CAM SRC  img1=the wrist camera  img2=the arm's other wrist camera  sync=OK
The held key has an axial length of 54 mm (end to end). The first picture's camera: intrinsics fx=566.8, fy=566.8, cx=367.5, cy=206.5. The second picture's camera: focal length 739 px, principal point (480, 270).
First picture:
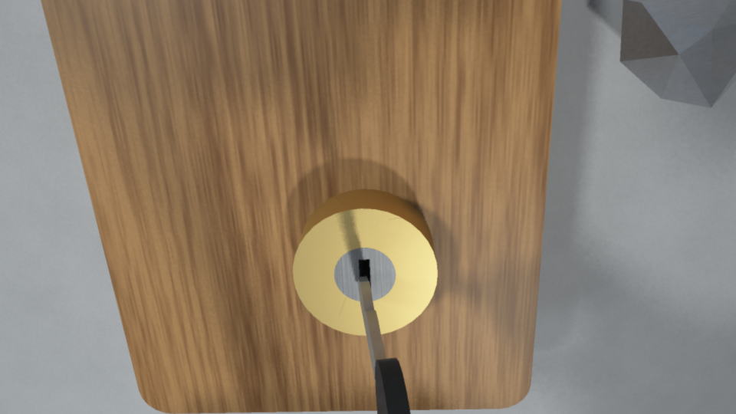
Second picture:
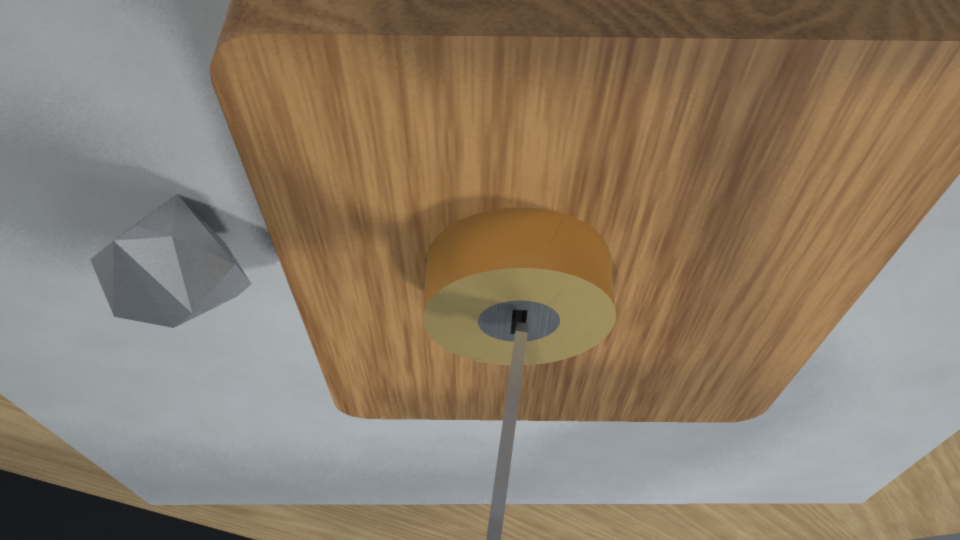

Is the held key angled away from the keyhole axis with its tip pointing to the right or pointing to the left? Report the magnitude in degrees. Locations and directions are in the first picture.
8° left

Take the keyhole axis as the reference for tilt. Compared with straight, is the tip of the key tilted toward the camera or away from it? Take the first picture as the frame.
The tip is tilted 2° away from the camera.

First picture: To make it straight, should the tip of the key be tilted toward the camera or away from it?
The tip should be tilted 2° toward the camera.

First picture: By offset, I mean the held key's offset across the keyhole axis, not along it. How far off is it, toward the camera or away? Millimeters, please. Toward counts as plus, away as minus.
-0.8 mm

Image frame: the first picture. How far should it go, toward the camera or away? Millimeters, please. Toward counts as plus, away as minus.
+0.8 mm

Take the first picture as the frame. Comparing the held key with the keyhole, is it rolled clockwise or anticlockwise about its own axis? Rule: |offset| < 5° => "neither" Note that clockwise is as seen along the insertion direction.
neither

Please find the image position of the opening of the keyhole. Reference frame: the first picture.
(364, 275)

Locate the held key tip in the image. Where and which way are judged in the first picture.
(362, 281)

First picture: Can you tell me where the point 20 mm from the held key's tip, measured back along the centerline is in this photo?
(373, 335)

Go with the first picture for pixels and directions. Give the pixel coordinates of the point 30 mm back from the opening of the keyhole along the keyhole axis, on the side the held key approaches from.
(358, 365)

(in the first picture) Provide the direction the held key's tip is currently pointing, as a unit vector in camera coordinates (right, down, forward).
[-0.11, -0.36, 0.92]

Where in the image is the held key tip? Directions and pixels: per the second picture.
(522, 326)

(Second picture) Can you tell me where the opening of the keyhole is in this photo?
(518, 321)

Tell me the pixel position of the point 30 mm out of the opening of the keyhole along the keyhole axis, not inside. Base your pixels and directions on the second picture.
(523, 510)

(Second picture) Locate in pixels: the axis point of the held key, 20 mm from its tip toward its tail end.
(506, 446)

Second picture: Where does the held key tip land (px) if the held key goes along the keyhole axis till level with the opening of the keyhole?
(522, 319)

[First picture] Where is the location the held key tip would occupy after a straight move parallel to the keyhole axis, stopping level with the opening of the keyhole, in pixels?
(362, 278)

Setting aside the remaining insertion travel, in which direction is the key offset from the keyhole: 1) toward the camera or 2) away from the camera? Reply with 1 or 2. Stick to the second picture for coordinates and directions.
1

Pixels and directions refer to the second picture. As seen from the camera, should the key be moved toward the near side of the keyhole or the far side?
far
